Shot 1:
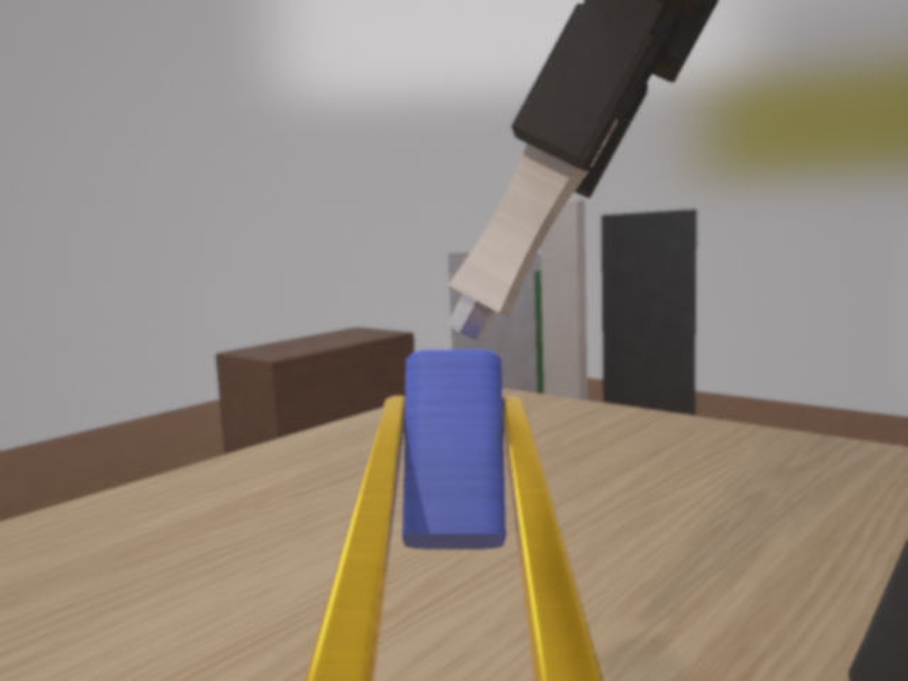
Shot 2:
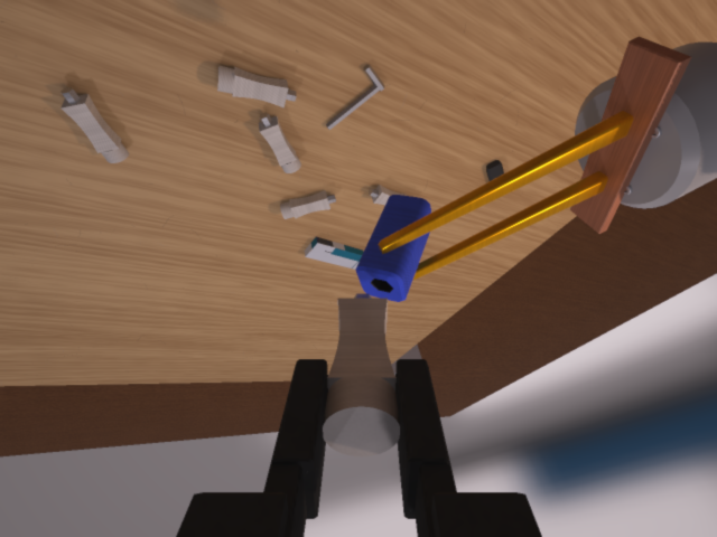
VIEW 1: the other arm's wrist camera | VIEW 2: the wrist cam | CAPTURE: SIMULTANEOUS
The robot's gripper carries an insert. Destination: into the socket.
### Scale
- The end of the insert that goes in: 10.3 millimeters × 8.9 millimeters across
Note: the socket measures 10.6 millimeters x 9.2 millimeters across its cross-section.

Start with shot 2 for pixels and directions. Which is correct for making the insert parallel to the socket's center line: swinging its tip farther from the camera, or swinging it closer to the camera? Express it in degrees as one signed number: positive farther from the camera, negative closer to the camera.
-37

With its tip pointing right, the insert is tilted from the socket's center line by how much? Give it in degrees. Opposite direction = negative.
-12

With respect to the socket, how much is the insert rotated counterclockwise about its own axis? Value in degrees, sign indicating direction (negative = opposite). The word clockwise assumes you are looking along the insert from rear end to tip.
-5

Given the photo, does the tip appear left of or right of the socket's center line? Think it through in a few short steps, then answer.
Tip at (362, 302), socket at (381, 285)
Gap along the axis ≈ 10.4 mm
Pushed straight in, it lands at (371, 282)
Its miss has a component of 11.0 px left
Scale that way ≈ 2.29 px/mm
Offset = 11.0 / 2.29 = 4.8 mm
Final answer: left
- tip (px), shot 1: (462, 333)
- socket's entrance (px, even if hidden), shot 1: (459, 362)
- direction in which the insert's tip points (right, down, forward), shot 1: [-0.47, 0.88, 0.05]
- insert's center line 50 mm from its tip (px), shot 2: (361, 385)
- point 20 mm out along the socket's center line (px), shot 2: (365, 325)
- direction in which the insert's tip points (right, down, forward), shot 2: [0.00, -0.43, 0.90]
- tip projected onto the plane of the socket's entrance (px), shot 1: (462, 369)

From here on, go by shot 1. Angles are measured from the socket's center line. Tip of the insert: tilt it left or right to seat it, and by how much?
Right by 29°

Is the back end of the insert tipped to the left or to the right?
right

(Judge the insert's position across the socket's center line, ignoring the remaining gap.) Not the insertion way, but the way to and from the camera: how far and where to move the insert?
4.8 mm closer to the camera

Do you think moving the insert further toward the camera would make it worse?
No
